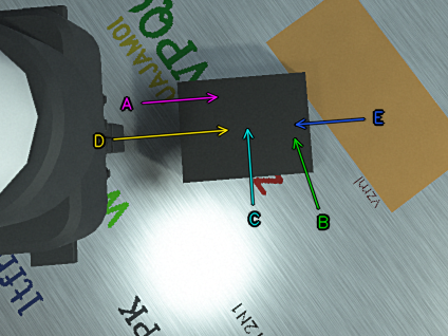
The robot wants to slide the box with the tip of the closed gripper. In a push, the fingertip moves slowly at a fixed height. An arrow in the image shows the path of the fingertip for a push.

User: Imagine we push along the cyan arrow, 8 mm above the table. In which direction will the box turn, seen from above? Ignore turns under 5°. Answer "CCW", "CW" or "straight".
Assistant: straight
